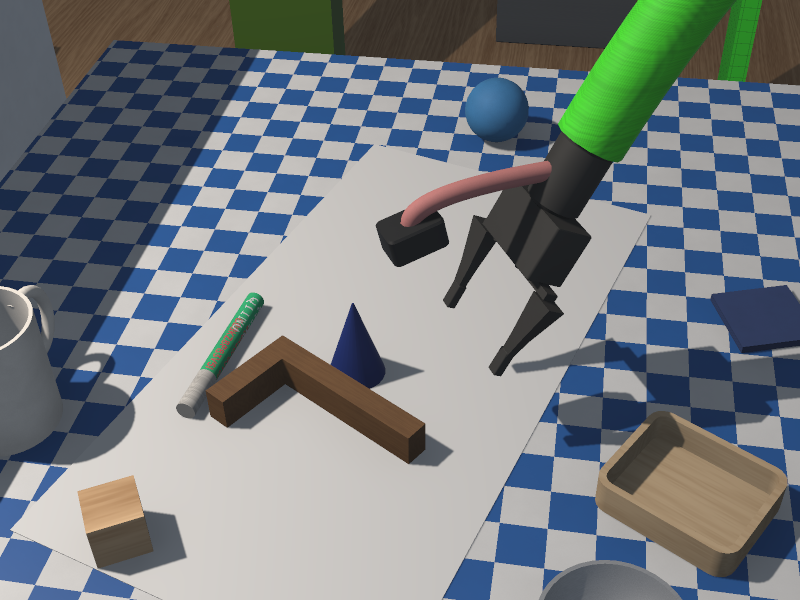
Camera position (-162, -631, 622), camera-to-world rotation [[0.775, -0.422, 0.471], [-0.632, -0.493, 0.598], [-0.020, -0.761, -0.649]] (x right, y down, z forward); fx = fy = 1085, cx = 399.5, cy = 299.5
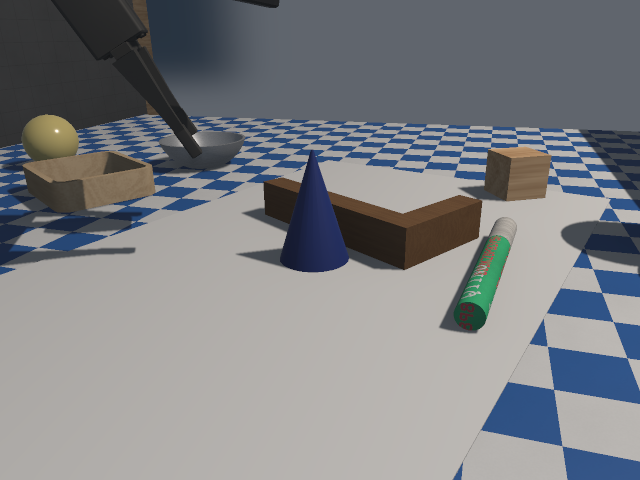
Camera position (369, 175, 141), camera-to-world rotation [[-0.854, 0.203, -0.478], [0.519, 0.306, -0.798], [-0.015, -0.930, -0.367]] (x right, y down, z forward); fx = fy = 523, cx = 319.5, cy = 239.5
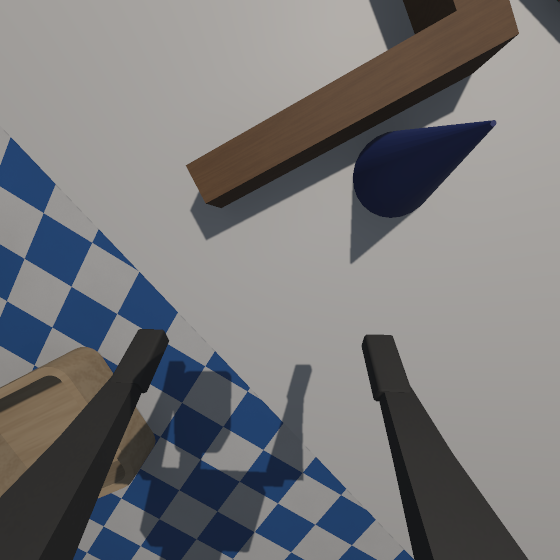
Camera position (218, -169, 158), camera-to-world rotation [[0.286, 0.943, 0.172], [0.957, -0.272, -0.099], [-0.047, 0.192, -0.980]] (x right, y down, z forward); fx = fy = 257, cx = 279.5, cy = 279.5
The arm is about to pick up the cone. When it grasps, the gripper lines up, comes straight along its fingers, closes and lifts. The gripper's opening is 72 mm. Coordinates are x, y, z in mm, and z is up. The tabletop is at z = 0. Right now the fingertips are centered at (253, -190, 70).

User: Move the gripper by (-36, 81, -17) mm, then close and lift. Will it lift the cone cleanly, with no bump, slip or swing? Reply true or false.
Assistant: false

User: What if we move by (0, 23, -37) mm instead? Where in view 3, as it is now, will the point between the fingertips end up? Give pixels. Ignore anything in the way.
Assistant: (314, 295)

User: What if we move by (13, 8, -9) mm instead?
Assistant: (293, 352)
